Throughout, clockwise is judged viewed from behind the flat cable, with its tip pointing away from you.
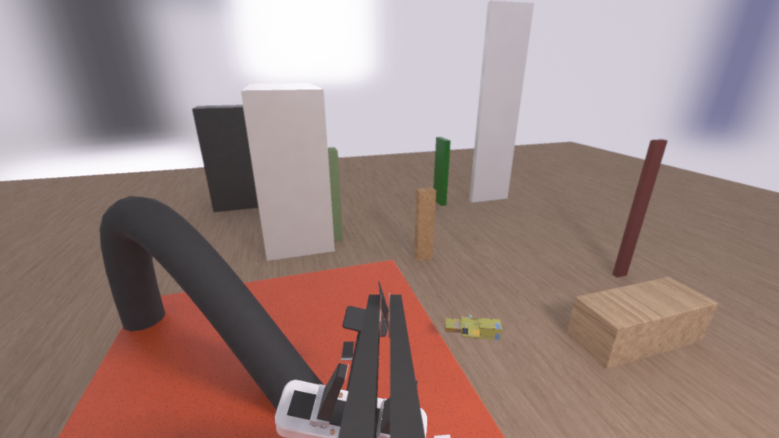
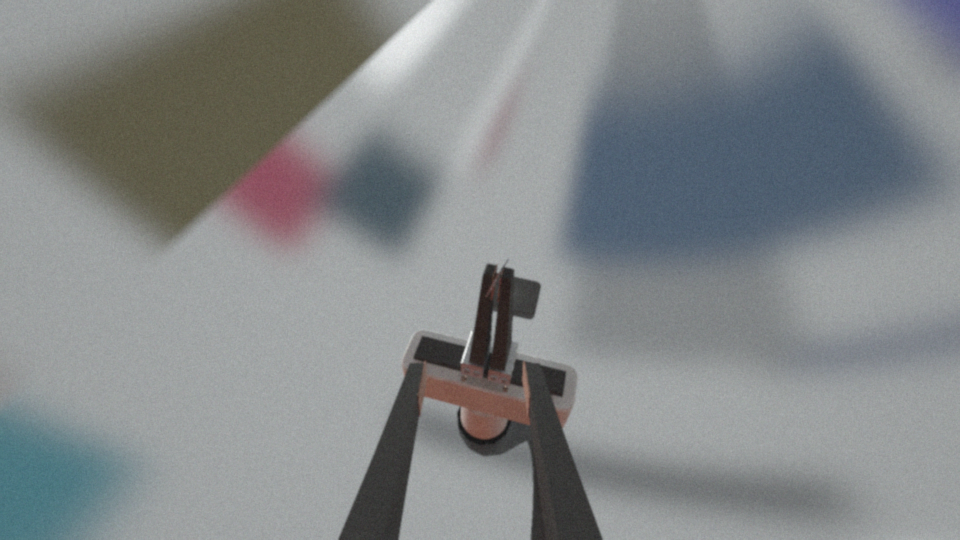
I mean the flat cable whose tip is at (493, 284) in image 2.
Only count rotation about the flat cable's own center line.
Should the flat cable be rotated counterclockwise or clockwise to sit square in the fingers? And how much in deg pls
Clockwise, 18°
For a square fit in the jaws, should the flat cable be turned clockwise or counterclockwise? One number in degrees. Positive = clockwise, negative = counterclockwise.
18
